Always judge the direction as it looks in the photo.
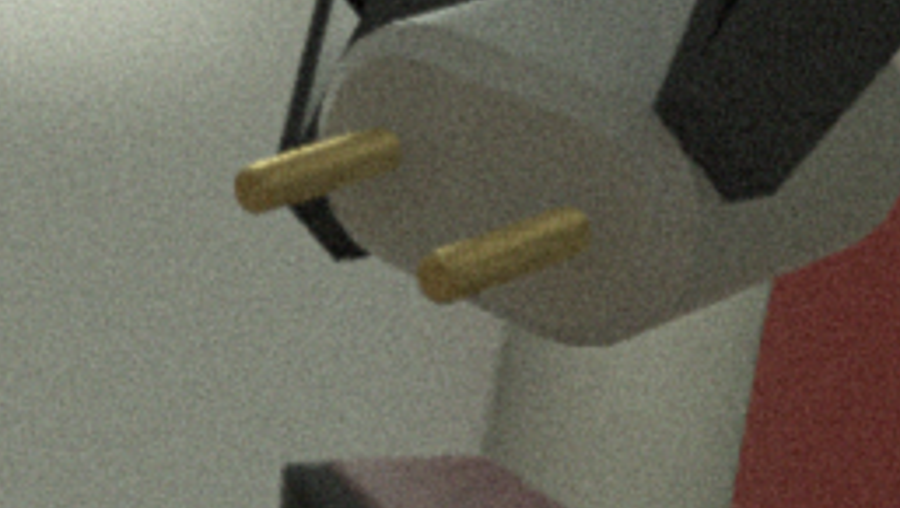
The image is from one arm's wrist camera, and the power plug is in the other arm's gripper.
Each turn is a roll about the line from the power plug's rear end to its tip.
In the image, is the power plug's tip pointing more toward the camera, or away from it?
toward

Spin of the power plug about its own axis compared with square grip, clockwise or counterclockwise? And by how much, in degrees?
clockwise, 31 degrees
